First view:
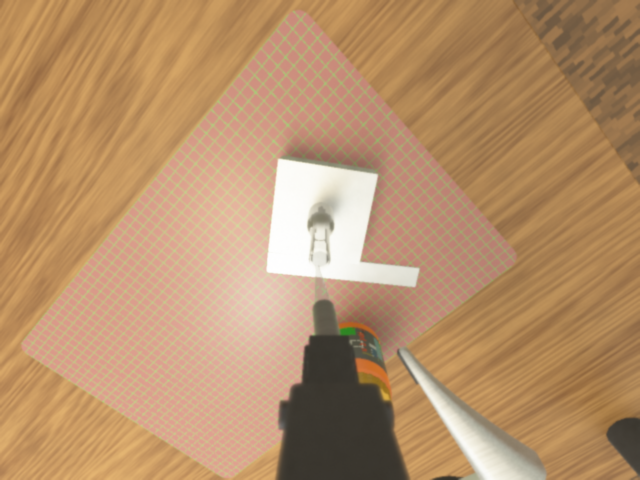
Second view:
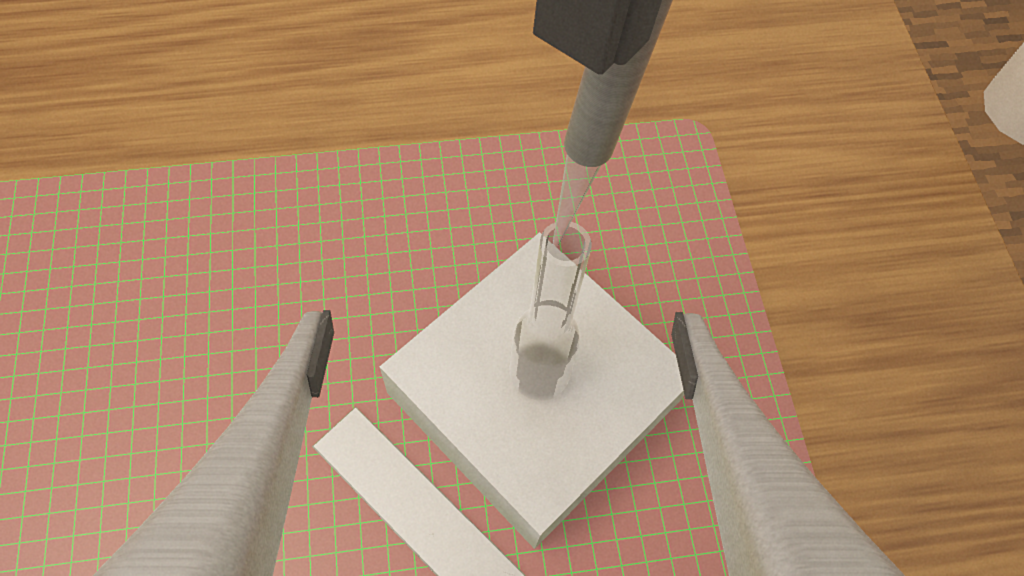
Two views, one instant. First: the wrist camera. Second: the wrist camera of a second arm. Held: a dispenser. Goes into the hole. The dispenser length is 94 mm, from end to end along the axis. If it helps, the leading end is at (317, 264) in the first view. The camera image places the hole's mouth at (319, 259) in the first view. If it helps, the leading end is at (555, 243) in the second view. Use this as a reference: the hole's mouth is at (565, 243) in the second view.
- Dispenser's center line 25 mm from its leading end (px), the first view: (320, 287)
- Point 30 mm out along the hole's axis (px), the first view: (318, 284)
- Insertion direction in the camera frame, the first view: [0.01, -0.35, 0.94]
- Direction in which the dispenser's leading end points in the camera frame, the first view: [-0.07, -0.36, 0.93]
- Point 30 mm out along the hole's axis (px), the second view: (579, 174)
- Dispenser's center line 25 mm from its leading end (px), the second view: (572, 193)
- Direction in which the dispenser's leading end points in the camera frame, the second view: [-0.10, 0.38, 0.92]
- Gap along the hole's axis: 0.2 cm
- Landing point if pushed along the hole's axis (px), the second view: (555, 247)
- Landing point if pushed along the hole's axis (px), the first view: (317, 263)
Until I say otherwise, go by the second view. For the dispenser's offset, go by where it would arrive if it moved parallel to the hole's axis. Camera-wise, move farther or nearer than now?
Farther
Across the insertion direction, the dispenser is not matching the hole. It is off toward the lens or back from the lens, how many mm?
Toward the lens, 2 mm.
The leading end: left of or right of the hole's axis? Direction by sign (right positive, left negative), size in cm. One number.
-0.2
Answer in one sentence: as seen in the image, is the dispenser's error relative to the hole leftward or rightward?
Its error is leftward.
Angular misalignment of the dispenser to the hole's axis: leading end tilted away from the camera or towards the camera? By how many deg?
3 degrees away
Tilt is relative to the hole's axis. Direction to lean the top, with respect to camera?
Away from the camera.
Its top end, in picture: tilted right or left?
right
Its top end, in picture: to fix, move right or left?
left
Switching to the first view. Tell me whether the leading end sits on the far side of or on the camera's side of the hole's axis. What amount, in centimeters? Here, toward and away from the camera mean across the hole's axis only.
0.3 cm to the far side
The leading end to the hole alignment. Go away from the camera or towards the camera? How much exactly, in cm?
0.3 cm towards
